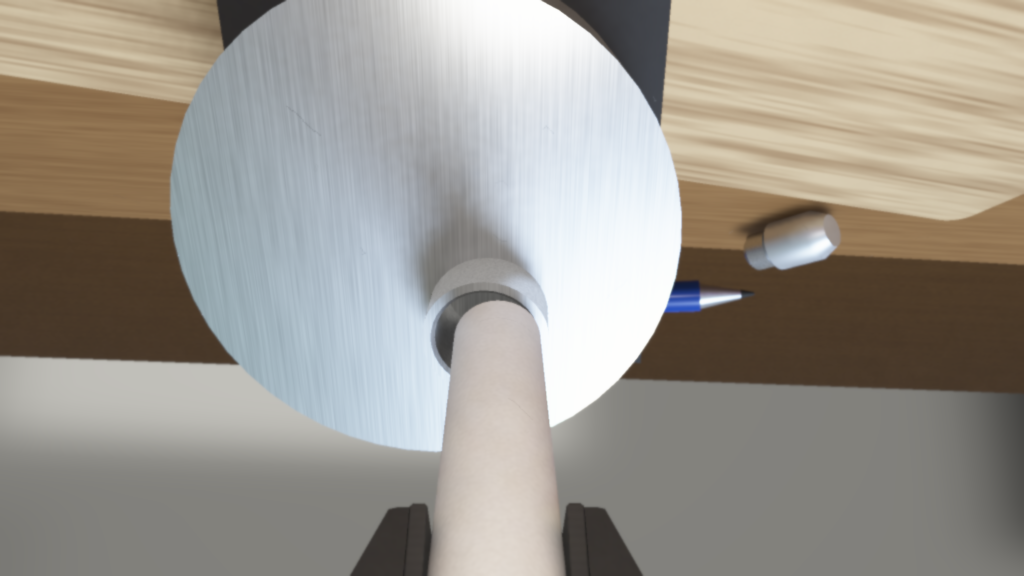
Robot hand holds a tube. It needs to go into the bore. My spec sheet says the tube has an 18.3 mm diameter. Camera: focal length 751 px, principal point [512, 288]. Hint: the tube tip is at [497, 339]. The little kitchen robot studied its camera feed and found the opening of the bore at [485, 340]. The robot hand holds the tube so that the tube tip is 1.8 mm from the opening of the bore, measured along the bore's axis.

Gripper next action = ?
Swing the tube's tail end 2.3° to the left, pivoting on its tip. Shift the tube 0.003 m to the left and 0.001 m away from the viewer. Then push it straight in.
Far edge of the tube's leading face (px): [493, 376]
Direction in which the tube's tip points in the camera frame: [-0.02, -0.42, 0.91]
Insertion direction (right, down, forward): [0.03, -0.42, 0.91]
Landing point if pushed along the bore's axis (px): [498, 335]
